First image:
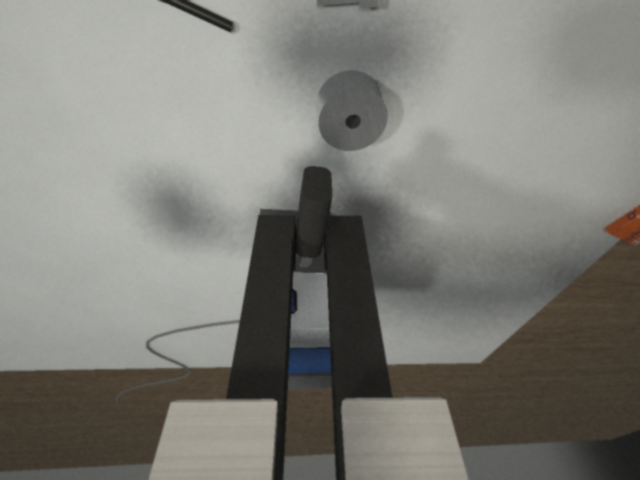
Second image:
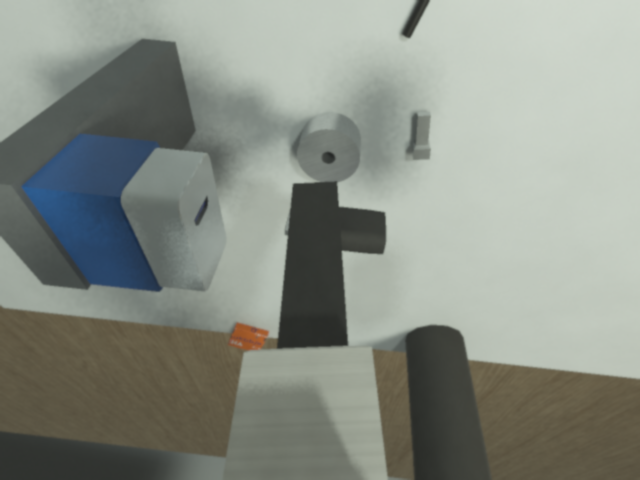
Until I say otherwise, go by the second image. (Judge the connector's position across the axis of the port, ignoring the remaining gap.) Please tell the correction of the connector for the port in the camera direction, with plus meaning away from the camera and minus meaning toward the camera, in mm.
-4 mm
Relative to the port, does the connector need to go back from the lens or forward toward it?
Forward toward the lens, 4 mm.
